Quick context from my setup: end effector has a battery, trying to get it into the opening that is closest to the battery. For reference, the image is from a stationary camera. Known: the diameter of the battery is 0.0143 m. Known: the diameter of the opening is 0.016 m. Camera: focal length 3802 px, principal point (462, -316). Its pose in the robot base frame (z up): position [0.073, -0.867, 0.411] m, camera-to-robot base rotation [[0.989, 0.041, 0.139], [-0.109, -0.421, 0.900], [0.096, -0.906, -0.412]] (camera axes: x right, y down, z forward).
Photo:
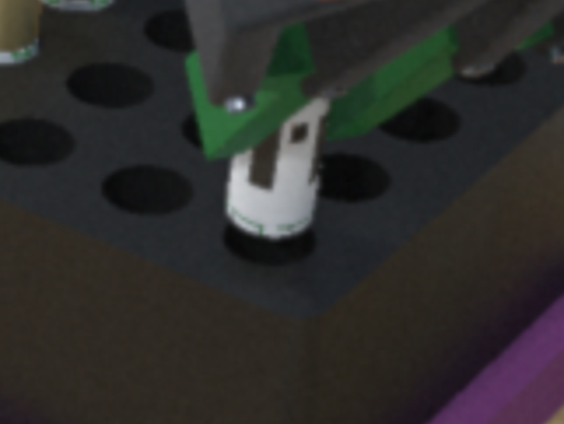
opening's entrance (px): (269, 239)
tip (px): (269, 210)
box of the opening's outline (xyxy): [222, 213, 316, 265]
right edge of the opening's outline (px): (316, 243)
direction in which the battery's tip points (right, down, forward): [-0.15, 0.85, 0.50]
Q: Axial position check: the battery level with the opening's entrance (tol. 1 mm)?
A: no
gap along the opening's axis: 5.2 mm
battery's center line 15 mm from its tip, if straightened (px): (276, 133)
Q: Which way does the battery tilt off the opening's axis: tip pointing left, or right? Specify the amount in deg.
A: left, 3 degrees
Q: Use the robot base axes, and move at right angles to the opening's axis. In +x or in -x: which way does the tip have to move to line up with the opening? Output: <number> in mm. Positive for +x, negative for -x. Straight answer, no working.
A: +0.3
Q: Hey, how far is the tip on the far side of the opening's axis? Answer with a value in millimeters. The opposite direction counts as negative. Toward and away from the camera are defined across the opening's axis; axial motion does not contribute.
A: +0.8
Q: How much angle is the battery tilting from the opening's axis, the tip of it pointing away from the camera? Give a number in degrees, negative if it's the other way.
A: +6
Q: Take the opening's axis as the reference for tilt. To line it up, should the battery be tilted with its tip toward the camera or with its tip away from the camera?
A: Tilt it 6° with its tip toward the camera.
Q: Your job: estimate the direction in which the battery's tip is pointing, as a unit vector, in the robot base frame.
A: [-0.04, 0.11, -0.99]
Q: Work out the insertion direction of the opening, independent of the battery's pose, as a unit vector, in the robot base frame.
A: [0.00, 0.00, -1.00]
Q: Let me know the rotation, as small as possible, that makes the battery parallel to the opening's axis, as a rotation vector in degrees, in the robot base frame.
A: [-6, -2, 0]
